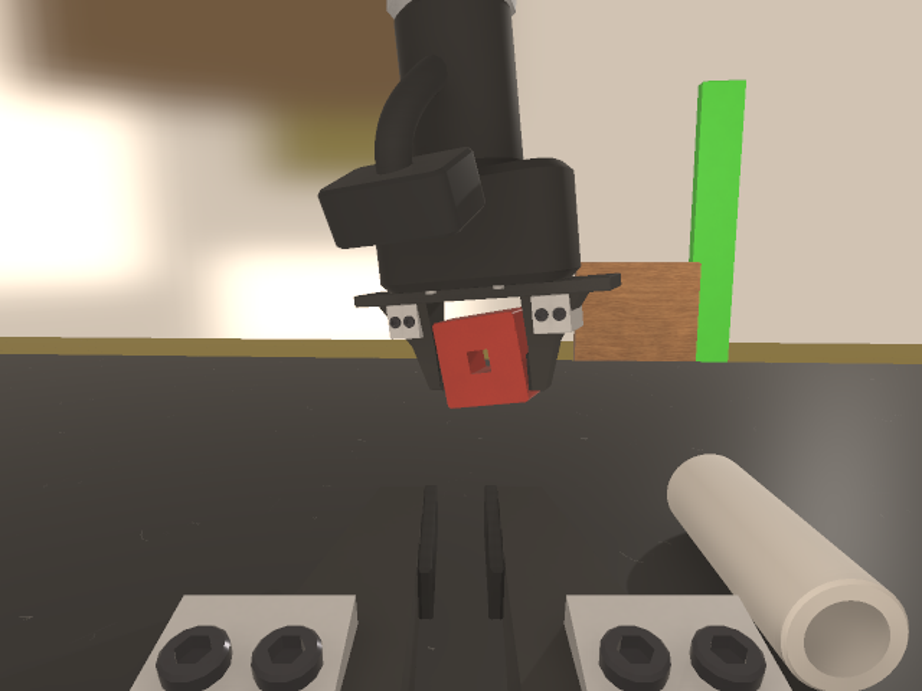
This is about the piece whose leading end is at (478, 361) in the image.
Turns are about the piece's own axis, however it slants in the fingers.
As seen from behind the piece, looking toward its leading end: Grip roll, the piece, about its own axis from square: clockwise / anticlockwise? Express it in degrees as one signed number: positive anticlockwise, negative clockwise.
-6

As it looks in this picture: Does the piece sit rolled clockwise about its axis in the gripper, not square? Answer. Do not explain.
No

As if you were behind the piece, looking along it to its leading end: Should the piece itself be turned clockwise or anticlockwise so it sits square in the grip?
Anticlockwise

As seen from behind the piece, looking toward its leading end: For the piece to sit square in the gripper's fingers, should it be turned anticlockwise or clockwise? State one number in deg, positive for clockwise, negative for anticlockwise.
-6
